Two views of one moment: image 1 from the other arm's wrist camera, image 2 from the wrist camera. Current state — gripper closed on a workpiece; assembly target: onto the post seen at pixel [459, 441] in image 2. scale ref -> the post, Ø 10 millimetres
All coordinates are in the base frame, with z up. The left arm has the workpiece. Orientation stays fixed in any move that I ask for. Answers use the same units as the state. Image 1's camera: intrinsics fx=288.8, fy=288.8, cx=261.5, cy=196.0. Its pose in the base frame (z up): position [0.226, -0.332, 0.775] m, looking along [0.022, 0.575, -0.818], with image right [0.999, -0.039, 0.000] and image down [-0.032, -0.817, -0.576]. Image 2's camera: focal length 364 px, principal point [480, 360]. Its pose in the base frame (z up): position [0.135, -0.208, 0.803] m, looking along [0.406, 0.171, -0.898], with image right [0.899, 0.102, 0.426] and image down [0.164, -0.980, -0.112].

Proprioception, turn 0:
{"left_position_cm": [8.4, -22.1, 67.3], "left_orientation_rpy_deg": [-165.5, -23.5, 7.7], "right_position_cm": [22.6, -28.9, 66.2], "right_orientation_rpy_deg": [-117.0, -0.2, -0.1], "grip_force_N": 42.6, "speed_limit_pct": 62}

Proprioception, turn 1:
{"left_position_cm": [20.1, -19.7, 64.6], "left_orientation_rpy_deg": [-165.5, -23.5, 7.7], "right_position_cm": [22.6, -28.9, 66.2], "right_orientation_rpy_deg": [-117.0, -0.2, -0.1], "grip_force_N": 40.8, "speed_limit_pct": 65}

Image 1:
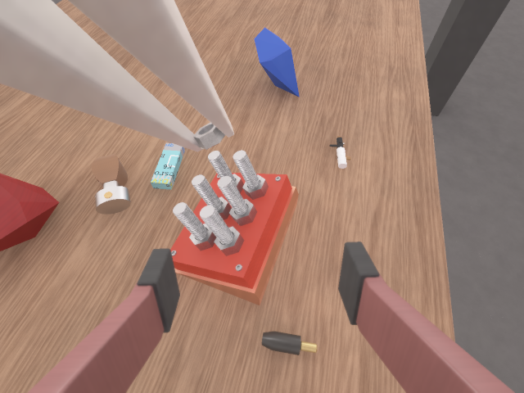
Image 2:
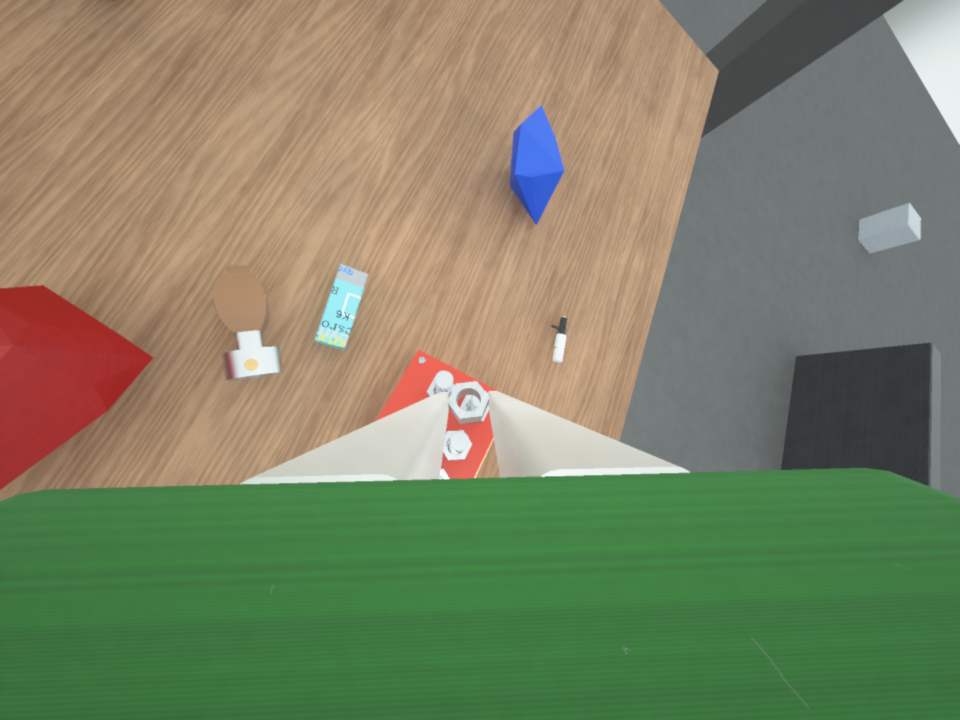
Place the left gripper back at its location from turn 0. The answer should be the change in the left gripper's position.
[-11.7, -2.4, 2.7]

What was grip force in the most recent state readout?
40.8 N

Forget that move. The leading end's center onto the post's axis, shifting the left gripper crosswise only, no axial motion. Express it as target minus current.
[-0.2, -1.4, 0.1]

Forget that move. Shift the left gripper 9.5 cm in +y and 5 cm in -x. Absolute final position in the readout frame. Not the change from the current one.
[15.1, -10.2, 64.6]
